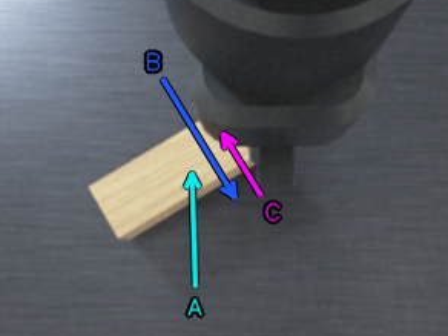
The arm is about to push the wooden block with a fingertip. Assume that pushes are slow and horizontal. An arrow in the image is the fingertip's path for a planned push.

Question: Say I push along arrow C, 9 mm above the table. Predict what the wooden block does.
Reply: It slides, and turns counterclockwise by about 35° (seen from above).
